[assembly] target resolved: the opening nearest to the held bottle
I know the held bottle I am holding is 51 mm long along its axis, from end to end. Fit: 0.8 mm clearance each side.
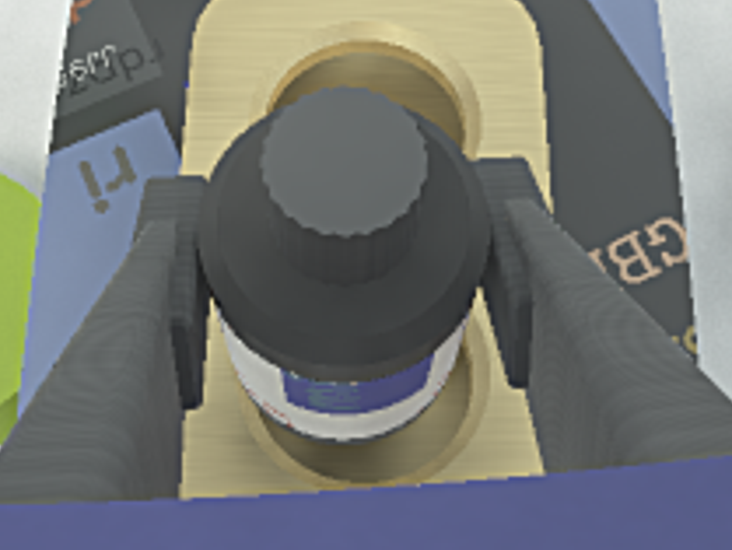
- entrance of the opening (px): (363,370)
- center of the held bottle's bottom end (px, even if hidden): (343,339)
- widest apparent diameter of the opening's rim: 224 px
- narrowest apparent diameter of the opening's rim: 212 px
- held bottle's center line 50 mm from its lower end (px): (344,164)
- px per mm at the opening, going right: 7.9
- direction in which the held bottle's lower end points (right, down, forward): [-0.04, 0.36, 0.93]
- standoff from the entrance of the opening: 8.1 mm
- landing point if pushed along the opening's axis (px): (343,359)
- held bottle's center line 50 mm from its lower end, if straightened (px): (342,145)
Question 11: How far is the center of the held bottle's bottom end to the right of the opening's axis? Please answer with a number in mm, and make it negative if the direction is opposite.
-2.6
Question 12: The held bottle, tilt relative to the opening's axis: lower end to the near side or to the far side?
far side
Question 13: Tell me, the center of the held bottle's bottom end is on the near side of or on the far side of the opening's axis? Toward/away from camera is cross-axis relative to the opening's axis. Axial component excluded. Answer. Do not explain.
far side
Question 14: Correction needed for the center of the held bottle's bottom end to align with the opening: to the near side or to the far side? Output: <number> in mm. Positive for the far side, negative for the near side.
-1.4
